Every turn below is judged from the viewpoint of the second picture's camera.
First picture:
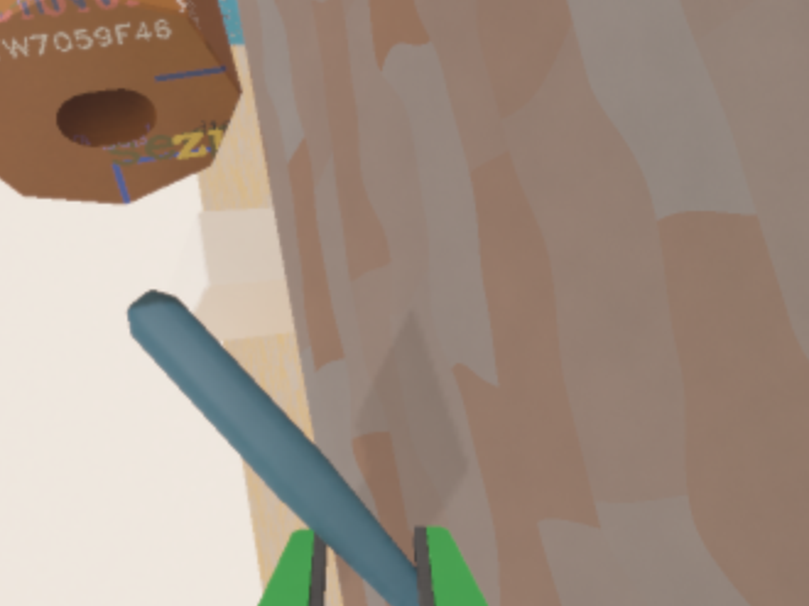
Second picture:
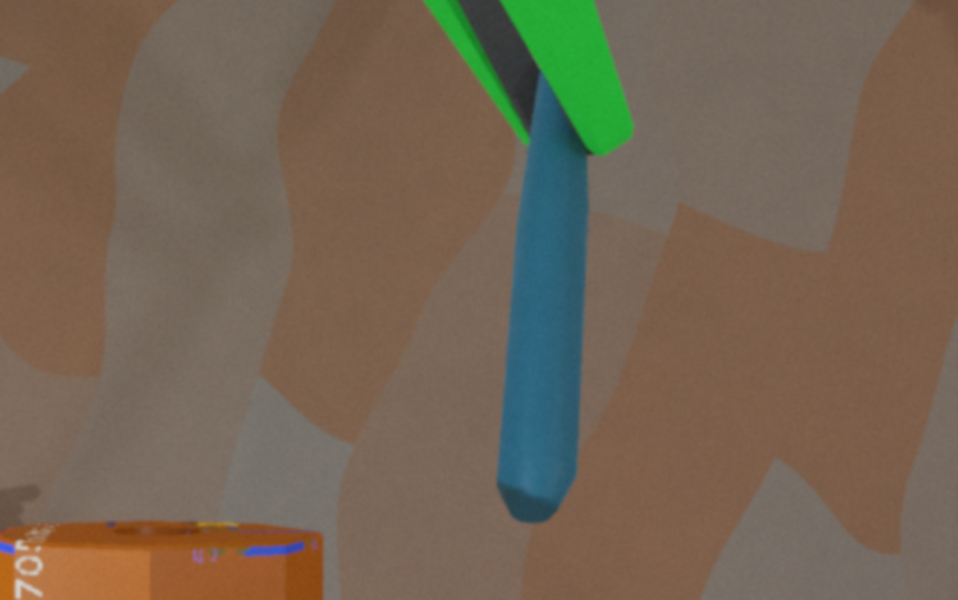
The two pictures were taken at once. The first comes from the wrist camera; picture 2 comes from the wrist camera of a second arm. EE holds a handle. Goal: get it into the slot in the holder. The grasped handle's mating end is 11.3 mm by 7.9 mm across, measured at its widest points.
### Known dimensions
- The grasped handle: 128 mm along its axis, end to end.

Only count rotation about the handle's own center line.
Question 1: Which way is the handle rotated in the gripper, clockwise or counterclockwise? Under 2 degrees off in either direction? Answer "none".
Counterclockwise
